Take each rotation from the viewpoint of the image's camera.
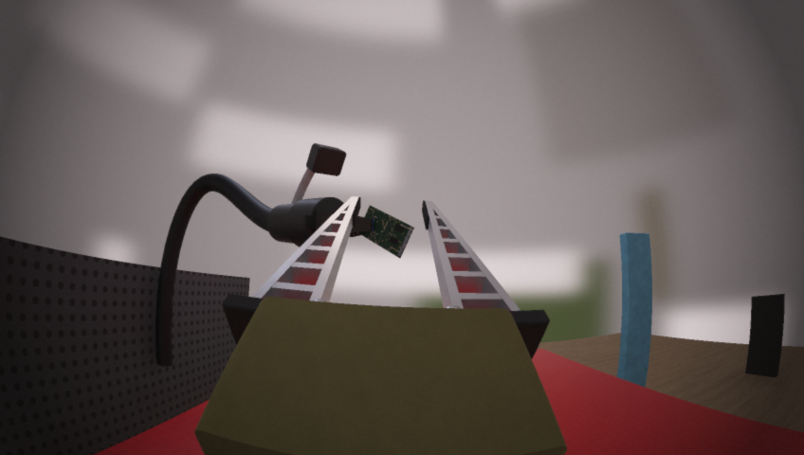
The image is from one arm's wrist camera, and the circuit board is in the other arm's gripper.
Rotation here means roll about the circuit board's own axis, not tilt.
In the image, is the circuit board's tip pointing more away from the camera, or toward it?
toward
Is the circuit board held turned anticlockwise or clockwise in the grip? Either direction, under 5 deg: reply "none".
clockwise
